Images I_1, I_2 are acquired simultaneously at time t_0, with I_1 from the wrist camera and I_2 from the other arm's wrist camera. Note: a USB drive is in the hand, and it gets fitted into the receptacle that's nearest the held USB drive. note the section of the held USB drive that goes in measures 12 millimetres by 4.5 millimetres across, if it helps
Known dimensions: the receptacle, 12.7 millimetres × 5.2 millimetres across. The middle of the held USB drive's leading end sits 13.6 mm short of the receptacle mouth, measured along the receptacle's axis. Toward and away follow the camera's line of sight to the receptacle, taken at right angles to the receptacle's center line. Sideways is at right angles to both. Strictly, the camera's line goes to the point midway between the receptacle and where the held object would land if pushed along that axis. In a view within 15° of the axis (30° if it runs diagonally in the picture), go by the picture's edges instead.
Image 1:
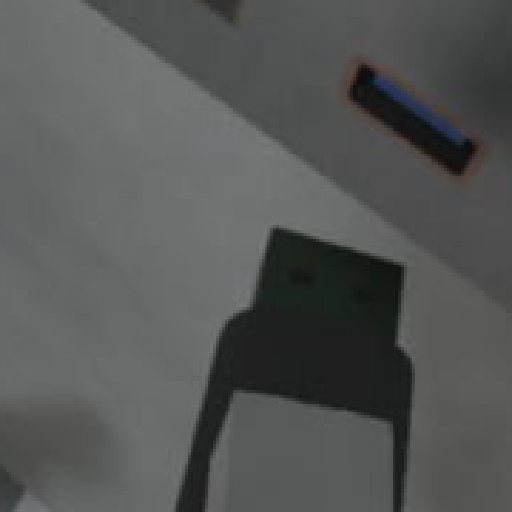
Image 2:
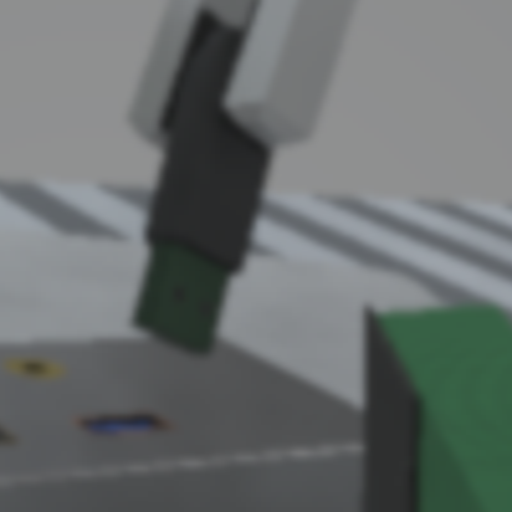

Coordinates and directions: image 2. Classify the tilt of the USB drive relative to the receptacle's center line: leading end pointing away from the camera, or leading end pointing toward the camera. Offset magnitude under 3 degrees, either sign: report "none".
Toward

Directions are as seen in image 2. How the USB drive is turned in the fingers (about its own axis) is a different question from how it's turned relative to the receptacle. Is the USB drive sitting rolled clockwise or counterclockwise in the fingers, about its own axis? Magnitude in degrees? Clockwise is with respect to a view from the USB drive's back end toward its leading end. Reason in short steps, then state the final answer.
Across its leading end, its midline runs from (139, 326) to (200, 355)
Square in the fingers, that would run from (139, 326) to (200, 355)
So it's rolled about 0°
=> 0 degrees

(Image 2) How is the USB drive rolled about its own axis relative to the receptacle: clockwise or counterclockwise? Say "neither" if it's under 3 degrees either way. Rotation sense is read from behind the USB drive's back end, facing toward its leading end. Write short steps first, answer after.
Across its leading end, its midline runs from (139, 326) to (200, 355)
Matched to the receptacle, that would run from (137, 326) to (203, 355)
So it's rolled about 5° counterclockwise
=> Counterclockwise

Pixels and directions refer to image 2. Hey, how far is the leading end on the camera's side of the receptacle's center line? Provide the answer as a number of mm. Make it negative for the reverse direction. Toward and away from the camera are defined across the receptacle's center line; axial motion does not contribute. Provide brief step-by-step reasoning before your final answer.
Image 2: leading end at (170, 341), receptacle at (123, 423)
Image 1: leading end at (333, 262), receptacle at (411, 120)
Let g be the gap along the axis, d the offset away from image 2's camera, and s the offset to the right in image 2
s ≈ 4.6 mm
In image 2 it looks 11.9 mm out along the axis: 0.95 g + 0.31 d = 11.9
In image 1 it looks 13.6 mm out along the axis: 0.78 g - 0.56 d + 0.3 s = 13.6
Solving: g = 13.5 mm, d = -3.0 mm
=> 3.0

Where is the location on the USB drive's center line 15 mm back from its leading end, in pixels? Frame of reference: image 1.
(312, 384)

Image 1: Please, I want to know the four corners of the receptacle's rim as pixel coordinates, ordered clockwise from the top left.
(361, 60), (480, 146), (459, 178), (346, 96)

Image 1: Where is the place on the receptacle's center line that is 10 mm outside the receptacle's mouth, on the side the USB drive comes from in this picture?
(352, 191)

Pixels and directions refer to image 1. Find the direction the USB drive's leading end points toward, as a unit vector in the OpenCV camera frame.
[0.09, -0.70, 0.71]

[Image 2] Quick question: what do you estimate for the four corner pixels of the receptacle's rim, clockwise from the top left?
(75, 420), (151, 414), (171, 427), (95, 433)

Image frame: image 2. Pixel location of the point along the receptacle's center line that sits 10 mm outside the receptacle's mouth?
(134, 355)

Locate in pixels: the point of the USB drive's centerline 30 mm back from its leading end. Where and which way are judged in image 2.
(224, 133)

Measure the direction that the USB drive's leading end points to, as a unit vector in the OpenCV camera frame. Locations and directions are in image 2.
[-0.25, 0.96, -0.14]

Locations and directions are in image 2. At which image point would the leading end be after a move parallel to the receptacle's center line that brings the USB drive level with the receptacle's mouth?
(156, 435)

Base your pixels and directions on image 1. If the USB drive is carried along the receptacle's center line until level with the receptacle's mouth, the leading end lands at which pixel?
(412, 165)

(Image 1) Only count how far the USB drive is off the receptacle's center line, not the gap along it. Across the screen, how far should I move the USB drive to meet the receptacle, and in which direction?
2.6 mm to the left

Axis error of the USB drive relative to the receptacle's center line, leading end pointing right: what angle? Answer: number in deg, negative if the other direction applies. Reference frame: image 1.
-18

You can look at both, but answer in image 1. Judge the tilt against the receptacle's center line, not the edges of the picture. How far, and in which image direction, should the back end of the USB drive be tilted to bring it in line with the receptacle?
18° to the left
